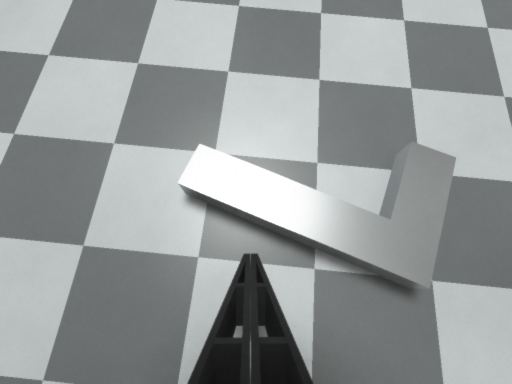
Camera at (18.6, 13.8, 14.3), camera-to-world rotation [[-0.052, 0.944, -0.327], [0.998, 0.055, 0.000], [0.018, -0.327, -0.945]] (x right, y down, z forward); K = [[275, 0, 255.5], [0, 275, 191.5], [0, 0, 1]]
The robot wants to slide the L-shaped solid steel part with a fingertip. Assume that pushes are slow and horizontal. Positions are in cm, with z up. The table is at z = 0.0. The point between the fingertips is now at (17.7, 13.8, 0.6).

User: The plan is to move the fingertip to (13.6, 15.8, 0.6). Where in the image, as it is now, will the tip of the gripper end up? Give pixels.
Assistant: (293, 189)

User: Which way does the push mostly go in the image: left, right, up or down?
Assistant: up

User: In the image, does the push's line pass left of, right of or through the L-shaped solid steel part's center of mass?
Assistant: Left of it

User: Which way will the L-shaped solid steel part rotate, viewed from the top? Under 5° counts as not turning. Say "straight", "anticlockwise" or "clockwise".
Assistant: clockwise

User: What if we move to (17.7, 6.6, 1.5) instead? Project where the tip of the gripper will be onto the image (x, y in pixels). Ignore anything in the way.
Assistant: (91, 257)
